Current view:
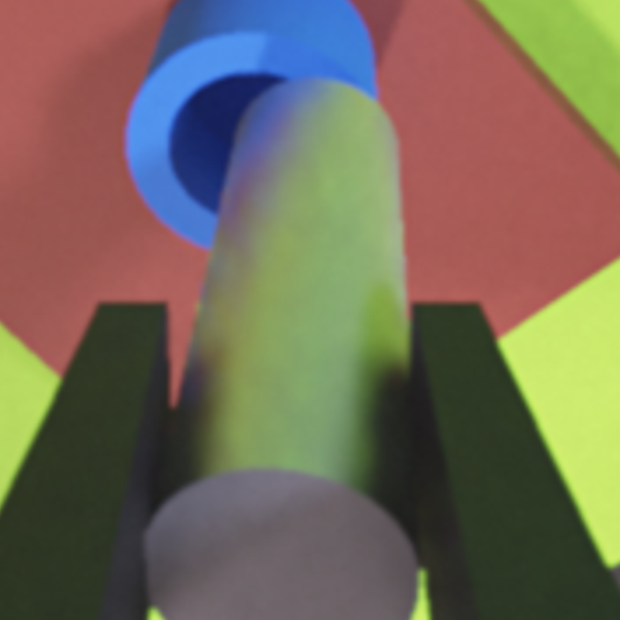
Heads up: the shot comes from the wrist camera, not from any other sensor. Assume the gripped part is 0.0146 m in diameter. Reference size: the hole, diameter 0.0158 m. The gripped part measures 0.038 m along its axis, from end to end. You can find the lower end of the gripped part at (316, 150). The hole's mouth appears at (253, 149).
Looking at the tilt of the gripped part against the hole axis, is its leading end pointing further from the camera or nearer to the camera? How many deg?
Nearer, 1°

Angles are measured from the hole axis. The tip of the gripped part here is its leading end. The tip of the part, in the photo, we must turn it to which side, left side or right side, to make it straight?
left

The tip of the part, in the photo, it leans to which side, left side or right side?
right

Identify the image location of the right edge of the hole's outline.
(340, 156)

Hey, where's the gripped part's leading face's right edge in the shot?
(397, 158)

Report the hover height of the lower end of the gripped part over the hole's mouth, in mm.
0.7 mm

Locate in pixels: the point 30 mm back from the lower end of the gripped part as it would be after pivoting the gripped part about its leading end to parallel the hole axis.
(311, 439)

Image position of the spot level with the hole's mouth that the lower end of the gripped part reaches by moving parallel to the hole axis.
(316, 145)
